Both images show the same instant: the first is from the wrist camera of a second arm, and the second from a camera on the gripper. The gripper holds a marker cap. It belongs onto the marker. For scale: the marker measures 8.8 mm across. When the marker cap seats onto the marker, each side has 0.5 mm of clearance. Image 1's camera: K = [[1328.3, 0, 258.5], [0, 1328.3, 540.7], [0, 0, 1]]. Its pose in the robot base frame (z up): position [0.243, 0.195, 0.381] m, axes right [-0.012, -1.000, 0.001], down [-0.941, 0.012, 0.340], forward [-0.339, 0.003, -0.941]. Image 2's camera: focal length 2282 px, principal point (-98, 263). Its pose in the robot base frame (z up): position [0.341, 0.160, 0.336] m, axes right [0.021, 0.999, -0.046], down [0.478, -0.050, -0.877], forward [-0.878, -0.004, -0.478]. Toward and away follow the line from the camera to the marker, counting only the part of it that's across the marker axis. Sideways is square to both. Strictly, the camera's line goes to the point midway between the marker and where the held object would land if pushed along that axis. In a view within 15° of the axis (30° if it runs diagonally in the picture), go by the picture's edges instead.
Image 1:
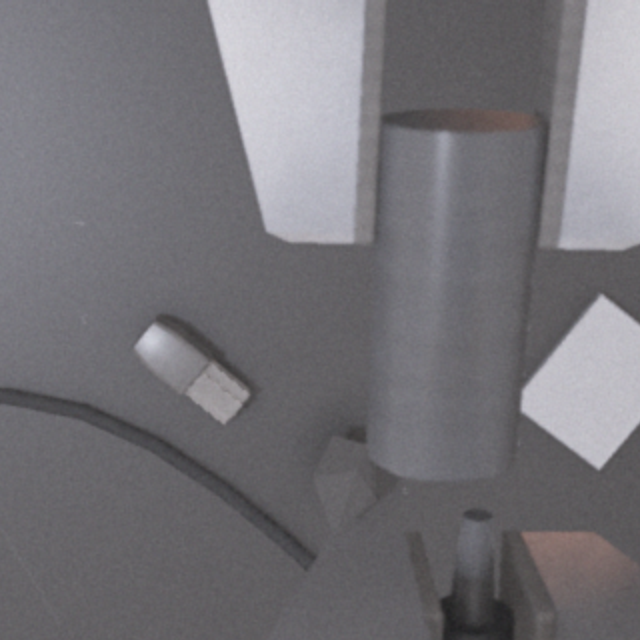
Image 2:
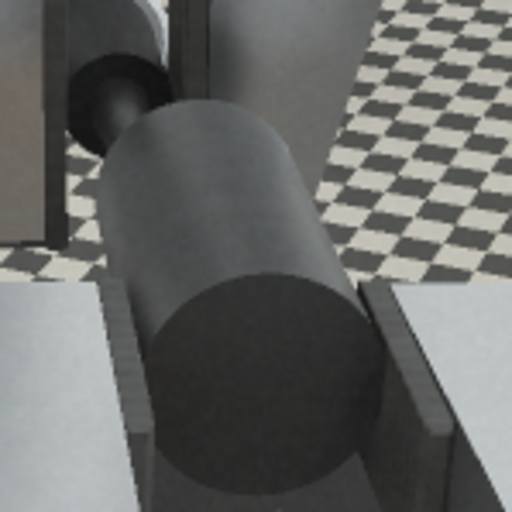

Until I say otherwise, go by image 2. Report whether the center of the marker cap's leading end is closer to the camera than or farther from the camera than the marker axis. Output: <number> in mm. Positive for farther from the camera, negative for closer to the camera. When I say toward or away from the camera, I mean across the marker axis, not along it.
2
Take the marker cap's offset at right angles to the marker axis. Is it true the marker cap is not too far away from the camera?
No
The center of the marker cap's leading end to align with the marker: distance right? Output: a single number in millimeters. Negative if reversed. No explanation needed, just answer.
-3
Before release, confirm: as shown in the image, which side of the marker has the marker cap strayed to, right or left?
Right
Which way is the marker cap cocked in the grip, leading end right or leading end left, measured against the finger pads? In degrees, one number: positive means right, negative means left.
-1.0
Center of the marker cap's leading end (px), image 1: (441, 454)
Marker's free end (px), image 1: (478, 515)
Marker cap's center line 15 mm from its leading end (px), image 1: (451, 286)
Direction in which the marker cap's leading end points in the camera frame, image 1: [0.00, 0.90, 0.43]
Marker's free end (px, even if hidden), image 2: (133, 153)
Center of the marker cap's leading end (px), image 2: (195, 194)
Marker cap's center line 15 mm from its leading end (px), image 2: (227, 286)
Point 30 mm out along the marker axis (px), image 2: (193, 336)
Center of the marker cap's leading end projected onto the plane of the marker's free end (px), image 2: (184, 165)
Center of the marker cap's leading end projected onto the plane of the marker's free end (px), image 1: (438, 510)
